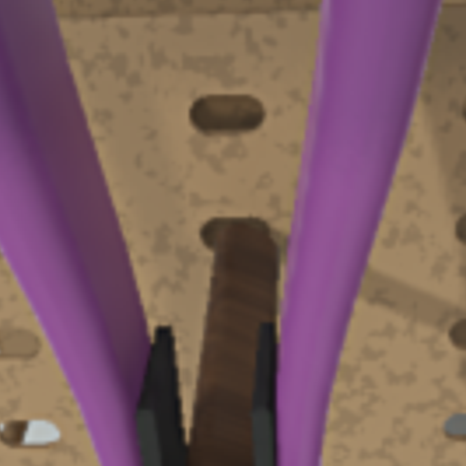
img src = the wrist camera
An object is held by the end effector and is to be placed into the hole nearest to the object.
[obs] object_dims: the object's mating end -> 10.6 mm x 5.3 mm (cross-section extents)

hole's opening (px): x=235, y=234
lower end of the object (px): x=249, y=235
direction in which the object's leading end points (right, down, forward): [0.02, -0.65, 0.76]
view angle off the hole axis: 27°
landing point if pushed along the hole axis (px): x=249, y=234
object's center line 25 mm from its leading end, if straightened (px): x=241, y=313

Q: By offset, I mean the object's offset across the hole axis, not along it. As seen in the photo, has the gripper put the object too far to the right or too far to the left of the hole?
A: It has put it too far to the right.

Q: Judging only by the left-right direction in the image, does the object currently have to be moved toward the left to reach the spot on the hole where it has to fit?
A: Yes

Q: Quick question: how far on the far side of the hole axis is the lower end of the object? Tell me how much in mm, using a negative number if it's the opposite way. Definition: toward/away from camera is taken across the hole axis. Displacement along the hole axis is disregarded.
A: 0

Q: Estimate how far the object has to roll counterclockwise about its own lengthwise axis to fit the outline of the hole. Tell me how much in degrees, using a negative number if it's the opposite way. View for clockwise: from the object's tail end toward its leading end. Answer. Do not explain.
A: +25

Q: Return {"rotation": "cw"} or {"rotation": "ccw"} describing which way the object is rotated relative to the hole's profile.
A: {"rotation": "cw"}
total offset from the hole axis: 2 mm
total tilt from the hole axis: 1°
